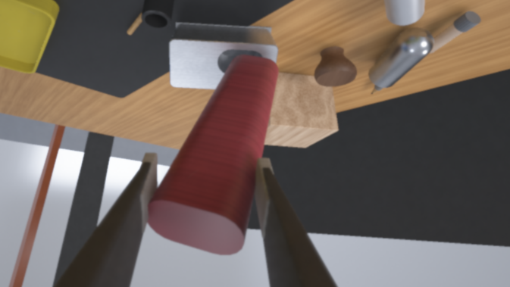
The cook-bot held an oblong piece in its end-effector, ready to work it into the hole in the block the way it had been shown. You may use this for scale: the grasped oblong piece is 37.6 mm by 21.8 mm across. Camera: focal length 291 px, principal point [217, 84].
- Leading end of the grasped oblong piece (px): [254, 69]
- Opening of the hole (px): [241, 62]
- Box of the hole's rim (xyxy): [217, 49, 264, 75]
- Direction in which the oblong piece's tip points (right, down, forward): [0.26, -0.44, 0.86]
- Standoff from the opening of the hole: 12.3 mm
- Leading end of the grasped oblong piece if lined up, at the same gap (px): [242, 69]
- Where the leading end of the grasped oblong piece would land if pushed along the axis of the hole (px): [252, 62]
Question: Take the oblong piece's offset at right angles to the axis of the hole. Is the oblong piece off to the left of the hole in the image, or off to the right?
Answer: It's off to the right.
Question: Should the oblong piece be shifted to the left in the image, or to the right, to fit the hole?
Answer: It should be shifted to the left.
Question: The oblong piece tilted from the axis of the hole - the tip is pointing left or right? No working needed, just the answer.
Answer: Right
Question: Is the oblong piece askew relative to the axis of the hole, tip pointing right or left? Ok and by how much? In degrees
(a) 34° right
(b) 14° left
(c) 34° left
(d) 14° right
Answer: d
